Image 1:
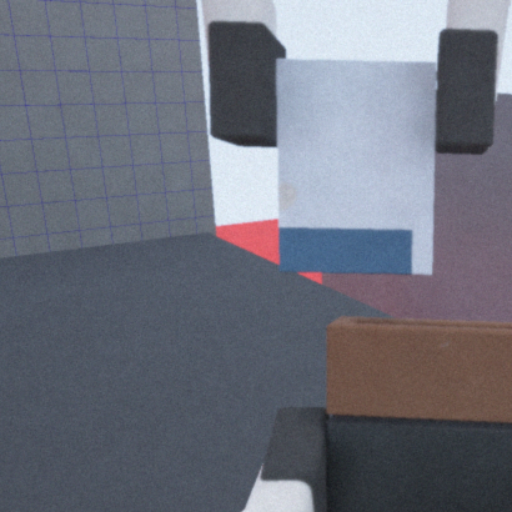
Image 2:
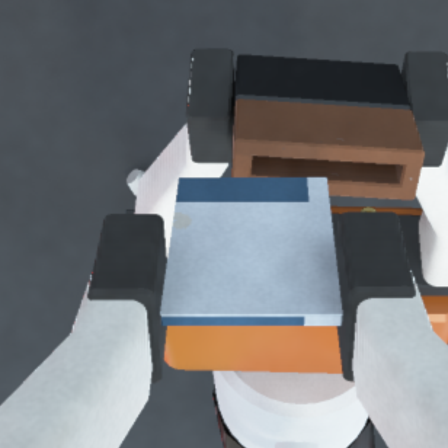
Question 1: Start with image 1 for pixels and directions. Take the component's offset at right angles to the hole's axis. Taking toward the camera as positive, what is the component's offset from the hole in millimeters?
-3.6 mm

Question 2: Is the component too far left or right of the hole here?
left
